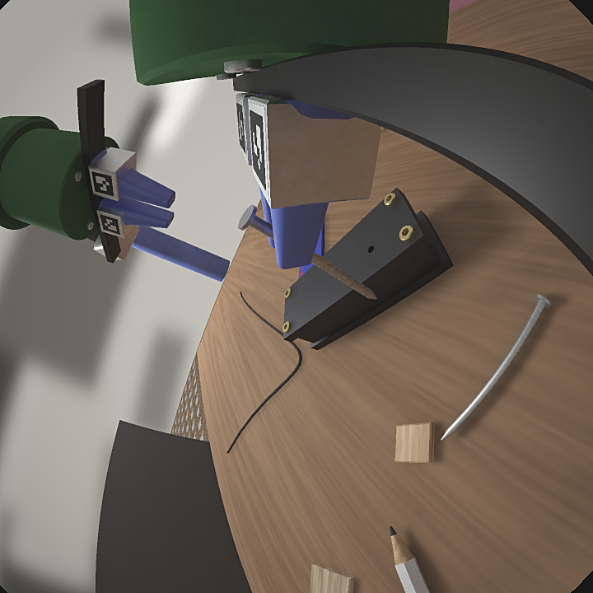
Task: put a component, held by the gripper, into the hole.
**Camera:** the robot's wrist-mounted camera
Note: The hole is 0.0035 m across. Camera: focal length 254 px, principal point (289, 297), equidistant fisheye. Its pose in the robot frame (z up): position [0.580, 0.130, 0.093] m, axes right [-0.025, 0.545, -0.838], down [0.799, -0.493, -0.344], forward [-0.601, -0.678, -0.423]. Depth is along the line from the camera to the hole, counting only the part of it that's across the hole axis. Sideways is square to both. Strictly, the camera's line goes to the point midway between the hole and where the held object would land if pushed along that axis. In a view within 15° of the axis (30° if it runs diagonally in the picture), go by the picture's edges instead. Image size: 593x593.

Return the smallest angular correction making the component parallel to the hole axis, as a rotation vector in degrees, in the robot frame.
[8, -3, 0]

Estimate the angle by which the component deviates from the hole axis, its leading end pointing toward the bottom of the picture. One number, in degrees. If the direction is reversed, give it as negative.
5

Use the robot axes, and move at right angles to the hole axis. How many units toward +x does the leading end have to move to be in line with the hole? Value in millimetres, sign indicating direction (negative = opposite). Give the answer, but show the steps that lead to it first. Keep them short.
Move toward the bottom of the picture ≈ -16.3 mm, along [0.53, -0.84, 0.00]
Move away from the viewer ≈ 19.7 mm, along [-0.84, -0.53, 0.00]
x: -16.3 × 0.53 + 19.7 × -0.84 = -25.2 mm
=> -25.2

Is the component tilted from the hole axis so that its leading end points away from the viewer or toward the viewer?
away

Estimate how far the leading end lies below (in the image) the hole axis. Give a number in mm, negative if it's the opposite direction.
16.3

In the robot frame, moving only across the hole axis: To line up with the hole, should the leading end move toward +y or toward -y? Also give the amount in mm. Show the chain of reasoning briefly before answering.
Move toward the bottom of the picture ≈ -16.3 mm, along [0.53, -0.84, 0.00]
Move away from the viewer ≈ 19.7 mm, along [-0.84, -0.53, 0.00]
y: -16.3 × -0.84 + 19.7 × -0.53 = 3.3 mm
=> 3.3 mm +y

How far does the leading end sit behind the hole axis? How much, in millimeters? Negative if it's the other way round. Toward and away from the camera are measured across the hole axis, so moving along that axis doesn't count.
-19.7

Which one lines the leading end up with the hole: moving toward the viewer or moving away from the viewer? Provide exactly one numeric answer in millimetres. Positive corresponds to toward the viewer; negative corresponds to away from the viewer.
-19.7

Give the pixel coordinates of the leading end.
(376, 298)

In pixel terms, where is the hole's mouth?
(370, 248)

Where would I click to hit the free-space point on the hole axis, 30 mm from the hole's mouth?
(316, 214)

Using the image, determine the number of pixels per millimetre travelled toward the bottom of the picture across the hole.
2.2

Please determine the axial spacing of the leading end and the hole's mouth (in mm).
0.2

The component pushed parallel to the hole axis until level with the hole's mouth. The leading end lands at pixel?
(376, 299)

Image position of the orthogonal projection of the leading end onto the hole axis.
(370, 248)
